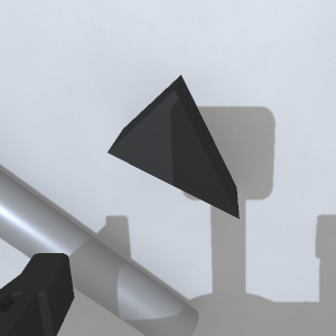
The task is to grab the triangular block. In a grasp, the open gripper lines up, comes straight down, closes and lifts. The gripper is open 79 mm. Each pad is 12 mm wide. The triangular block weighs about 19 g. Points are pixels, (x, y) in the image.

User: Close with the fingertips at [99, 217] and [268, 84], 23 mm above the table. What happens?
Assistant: It's held firmly, and lifts cleanly.
